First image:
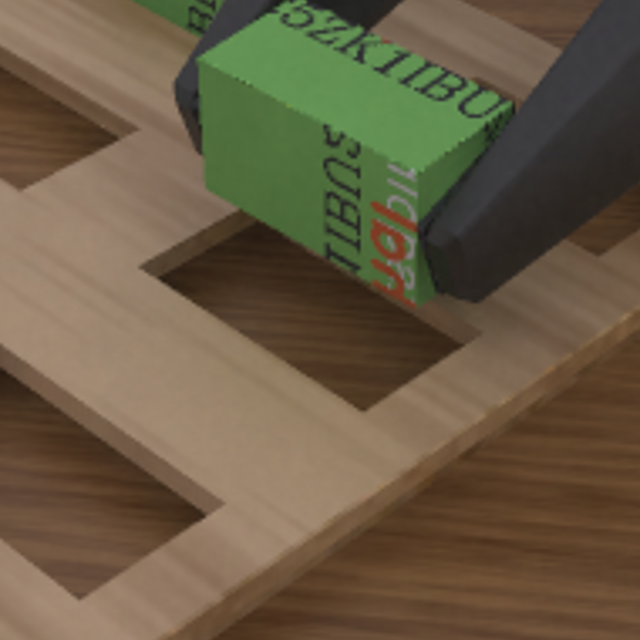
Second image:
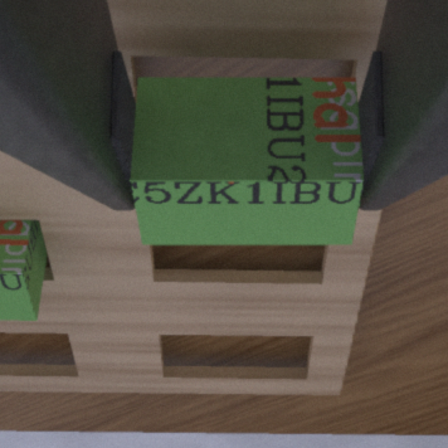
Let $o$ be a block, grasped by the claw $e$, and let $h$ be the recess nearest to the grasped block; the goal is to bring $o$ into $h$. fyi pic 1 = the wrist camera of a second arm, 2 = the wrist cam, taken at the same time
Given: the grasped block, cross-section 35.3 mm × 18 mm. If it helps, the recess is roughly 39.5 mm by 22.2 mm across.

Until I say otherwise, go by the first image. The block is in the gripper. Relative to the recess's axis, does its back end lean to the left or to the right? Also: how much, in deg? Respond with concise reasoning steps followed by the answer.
Leading end at [355, 213]
20 mm back along its center line: [353, 85]
If it were straight, that would be at [363, 79]
The difference has a component of 9.4 px to the left
At about 8.25 px/mm, that's 9.4 / 8.25 = 1.1 mm
Its back end leans asin(1.1 / 20) = 3° that way, so its leading end points to the right
Answer: left, 3°
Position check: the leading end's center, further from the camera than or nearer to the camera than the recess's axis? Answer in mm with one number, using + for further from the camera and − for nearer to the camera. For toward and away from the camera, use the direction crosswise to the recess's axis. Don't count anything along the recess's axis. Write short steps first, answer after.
The first image: leading end at [355, 213], recess at [307, 299]
The second image: leading end at [247, 113], recess at [243, 105]
Let g be the gap along the axis, d the offset away from the first image's camera, and s the offset to the right in the first image
s ≈ 5.4 mm
In the first image it looks 11.1 mm out along the axis: 0.79 g + 0.61 d - 0.01 s = 11.1
In the second image it looks 1.4 mm out along the axis: 0.69 g - 0.55 d - 0.47 s = 1.4
Solving: g = 10.0 mm, d = 5.4 mm
Answer: +5.4
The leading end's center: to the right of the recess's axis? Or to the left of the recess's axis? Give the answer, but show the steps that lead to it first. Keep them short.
Leading end at [355, 213], recess at [307, 299]
Gap along the axis ≈ 10.0 mm
Pushed straight in, it lands at [351, 276]
Its miss has a component of 42.0 px to the right
Scale that way ≈ 7.85 px/mm
Offset = 42.0 / 7.85 = 5.4 mm
Answer: right
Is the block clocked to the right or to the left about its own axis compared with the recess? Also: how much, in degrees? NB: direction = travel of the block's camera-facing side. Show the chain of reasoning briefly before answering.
Across its leading end, its midline runs from [253, 156] to [464, 273]
Matched to the recess, that would run from [255, 155] to [461, 275]
So it's rolled about 1° to the right
Answer: right, 1°
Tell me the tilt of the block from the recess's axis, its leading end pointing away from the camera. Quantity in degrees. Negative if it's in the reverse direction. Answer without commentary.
+4
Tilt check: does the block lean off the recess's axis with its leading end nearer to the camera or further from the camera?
further
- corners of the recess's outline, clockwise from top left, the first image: [137, 266], [258, 198], [484, 332], [363, 412]
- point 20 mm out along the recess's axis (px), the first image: [314, 169]
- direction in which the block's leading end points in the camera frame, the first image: [0.04, 0.80, 0.59]
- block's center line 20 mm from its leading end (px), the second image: [247, 210]
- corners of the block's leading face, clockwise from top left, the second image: [138, 76], [355, 76], [345, 147], [148, 147]
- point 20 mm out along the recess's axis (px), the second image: [243, 187]
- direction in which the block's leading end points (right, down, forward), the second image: [0.00, -0.87, 0.49]
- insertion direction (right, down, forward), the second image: [0.00, -0.83, 0.56]
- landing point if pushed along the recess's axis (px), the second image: [246, 73]
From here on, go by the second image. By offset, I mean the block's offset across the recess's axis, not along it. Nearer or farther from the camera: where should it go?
farther
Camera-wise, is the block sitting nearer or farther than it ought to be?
nearer
